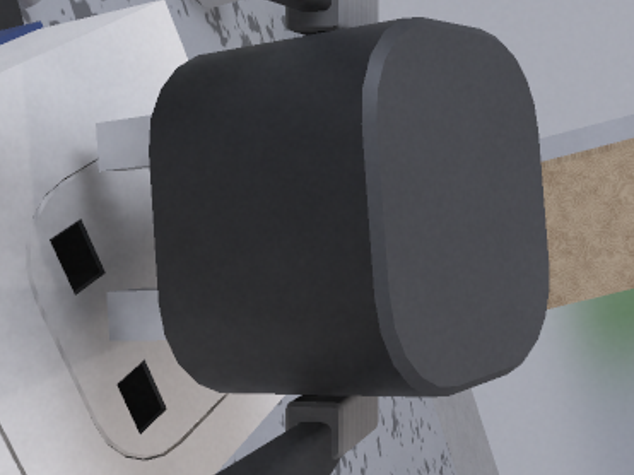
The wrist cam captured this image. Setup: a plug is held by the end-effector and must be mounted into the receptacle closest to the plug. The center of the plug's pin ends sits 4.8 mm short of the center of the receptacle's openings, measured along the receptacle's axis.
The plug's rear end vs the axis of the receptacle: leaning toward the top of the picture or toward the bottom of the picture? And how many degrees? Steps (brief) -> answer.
Tip at [167, 226]
30 mm back along its center line: [339, 212]
If it were straight, that would be at [347, 203]
The difference has a component of 8.4 px toward the bottom of the picture
At about 7.87 px/mm, that's 8.4 / 7.87 = 1.1 mm
Its rear end leans asin(1.1 / 30) = 2° that way, so its tip points toward the top of the picture
Answer: 2° down
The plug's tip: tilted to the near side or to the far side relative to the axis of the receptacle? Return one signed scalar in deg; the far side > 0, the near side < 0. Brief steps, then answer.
If it were straight, the plug would be seen about 47° from end-on
It's seen about 43° from end-on
Its rear end leans 47 - 43 = 4° to the near side, so its tip points to the far side
Answer: 4
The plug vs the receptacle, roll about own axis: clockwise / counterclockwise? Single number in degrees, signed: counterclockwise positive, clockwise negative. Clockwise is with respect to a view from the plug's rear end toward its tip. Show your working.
Across its tip, its midline runs from [161, 125] to [174, 328]
Matched to the receptacle, that would run from [128, 133] to [204, 313]
So it's rolled about 24° clockwise
Answer: -24
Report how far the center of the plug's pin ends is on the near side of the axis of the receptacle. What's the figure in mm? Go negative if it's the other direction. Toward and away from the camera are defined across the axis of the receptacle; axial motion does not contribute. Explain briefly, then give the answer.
Tip at [167, 226], receptacle at [155, 292]
Gap along the axis ≈ 4.8 mm
Pushed straight in, it lands at [141, 229]
Its miss has a component of 8.2 px to the near side
Scale that way ≈ 5.19 px/mm
Offset = 8.2 / 5.19 = 1.6 mm
Answer: 1.6
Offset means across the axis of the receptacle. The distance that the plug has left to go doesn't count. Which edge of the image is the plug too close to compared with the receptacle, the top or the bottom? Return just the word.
top
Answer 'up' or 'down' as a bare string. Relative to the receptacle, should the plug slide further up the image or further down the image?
down
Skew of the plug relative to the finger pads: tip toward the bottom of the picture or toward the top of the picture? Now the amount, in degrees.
5° down
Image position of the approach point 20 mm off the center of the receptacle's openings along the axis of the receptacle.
[268, 281]
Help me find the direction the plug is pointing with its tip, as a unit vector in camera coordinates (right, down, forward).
[-0.88, 0.09, 0.47]
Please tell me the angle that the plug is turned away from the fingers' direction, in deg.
71
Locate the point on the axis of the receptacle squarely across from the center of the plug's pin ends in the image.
[181, 290]
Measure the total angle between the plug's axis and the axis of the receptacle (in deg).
4
